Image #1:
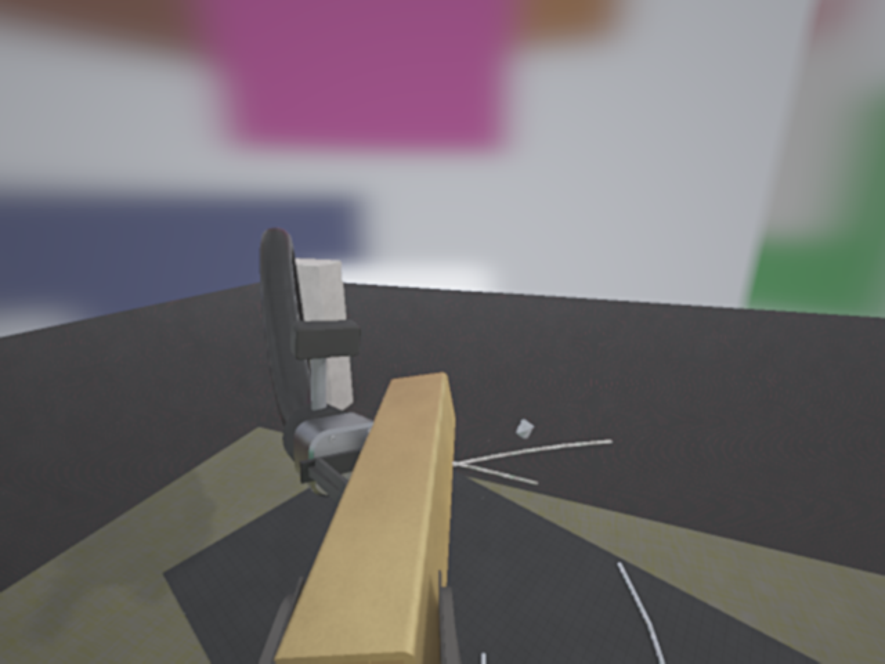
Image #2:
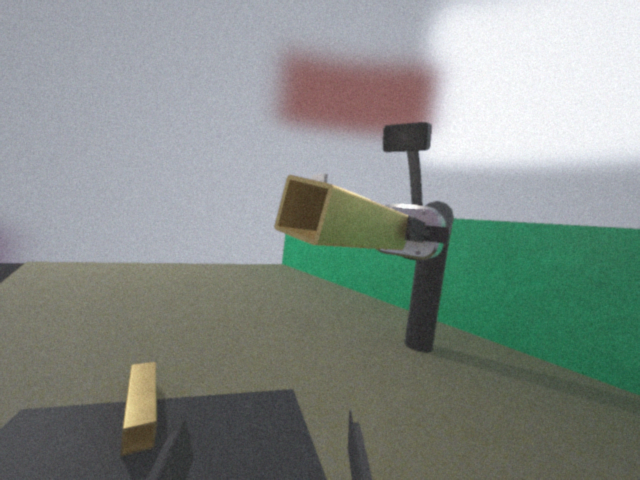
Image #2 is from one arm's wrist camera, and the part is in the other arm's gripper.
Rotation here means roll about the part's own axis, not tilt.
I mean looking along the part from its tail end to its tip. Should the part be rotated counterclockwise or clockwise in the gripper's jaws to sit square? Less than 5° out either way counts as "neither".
Clockwise
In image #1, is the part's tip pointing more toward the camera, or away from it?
Away
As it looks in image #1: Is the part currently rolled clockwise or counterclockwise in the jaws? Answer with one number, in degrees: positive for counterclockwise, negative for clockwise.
10
